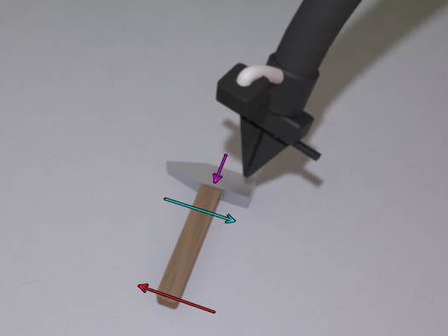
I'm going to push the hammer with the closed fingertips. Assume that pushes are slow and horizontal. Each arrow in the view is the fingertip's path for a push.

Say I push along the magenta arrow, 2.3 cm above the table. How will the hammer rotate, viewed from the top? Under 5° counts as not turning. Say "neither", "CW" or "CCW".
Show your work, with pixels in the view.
The push goes from (225, 155) to (215, 181).
In the view, it goes mostly down.
The center of mass is at (215, 187).
The push's line passes through the center of mass.
Pushing down, through the center of mass, slides it with almost no turn.
Answer: neither
